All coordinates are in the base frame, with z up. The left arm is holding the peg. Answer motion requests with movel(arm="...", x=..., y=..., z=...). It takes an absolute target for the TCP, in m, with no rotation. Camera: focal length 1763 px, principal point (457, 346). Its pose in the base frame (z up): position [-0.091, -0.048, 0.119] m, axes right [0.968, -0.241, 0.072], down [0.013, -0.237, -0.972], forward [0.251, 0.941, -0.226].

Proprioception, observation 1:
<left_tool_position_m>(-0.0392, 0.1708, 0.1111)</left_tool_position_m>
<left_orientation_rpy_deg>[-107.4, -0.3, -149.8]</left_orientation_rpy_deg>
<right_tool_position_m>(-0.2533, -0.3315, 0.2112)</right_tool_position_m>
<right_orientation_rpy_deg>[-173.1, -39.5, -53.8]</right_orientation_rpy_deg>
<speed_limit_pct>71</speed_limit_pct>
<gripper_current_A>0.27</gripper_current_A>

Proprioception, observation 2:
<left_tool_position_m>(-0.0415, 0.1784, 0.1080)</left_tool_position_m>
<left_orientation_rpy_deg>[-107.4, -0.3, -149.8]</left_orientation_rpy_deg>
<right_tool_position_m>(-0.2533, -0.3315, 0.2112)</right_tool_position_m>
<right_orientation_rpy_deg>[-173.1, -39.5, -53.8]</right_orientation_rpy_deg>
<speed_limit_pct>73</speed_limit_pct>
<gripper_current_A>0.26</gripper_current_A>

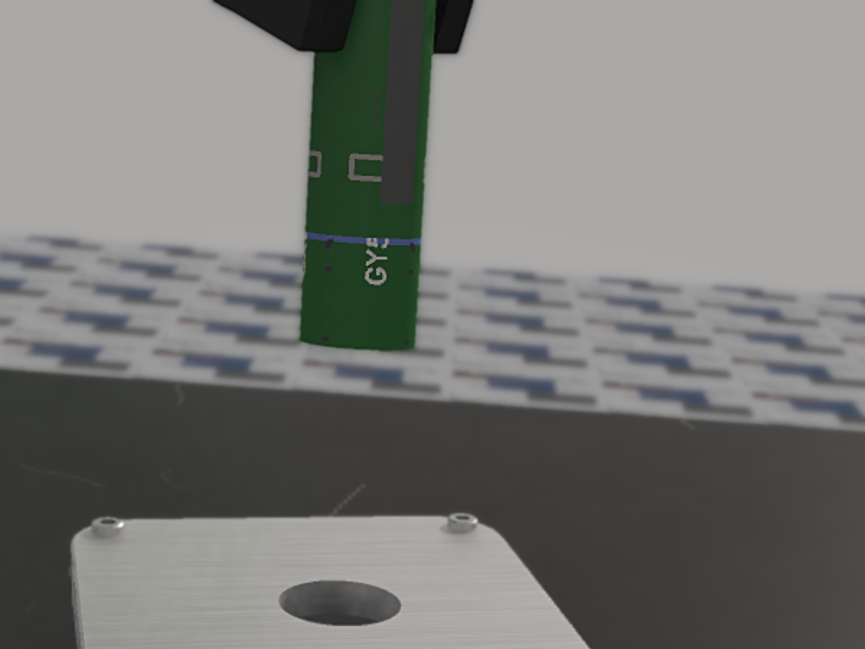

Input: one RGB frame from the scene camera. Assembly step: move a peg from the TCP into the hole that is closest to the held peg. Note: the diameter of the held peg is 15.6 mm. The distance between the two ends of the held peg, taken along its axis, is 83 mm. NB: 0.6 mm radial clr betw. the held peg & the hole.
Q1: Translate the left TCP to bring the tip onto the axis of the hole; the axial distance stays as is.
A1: movel(arm="left", x=-0.0419, y=0.1776, z=0.1080)
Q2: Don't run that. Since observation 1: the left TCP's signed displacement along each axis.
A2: (-0.0023, 0.0076, -0.0031)
